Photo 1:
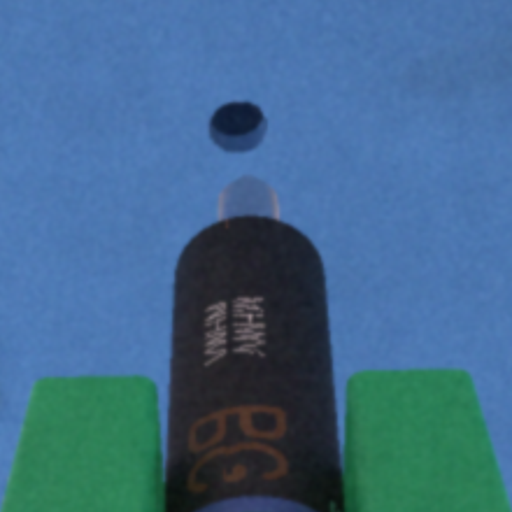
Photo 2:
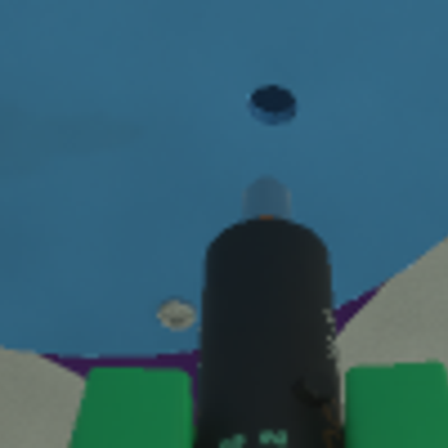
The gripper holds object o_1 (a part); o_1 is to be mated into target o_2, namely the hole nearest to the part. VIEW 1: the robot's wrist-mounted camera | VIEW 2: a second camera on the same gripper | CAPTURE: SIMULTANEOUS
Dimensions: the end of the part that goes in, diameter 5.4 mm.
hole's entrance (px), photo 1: (238, 127)
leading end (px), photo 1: (247, 188)
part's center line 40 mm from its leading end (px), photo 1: (253, 498)
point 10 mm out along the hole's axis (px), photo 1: (245, 185)
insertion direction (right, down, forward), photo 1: [-0.06, -0.72, 0.69]
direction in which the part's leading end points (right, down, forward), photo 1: [0.00, -0.70, 0.72]
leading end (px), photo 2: (266, 185)
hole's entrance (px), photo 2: (272, 106)
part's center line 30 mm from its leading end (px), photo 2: (268, 368)
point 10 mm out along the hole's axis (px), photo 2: (267, 149)
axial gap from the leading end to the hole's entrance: 14.0 mm
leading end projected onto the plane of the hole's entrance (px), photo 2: (273, 122)
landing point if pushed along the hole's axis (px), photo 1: (237, 105)
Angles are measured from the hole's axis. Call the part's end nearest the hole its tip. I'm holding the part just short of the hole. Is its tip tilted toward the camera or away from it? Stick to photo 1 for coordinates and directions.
Away from the camera.
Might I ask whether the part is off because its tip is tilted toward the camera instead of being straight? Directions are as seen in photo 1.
No
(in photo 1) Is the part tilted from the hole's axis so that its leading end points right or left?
right
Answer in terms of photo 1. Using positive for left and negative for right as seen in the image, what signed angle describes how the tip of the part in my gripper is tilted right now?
-3°
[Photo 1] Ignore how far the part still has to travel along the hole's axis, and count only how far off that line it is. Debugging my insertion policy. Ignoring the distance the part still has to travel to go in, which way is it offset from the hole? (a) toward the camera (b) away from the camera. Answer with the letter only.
a
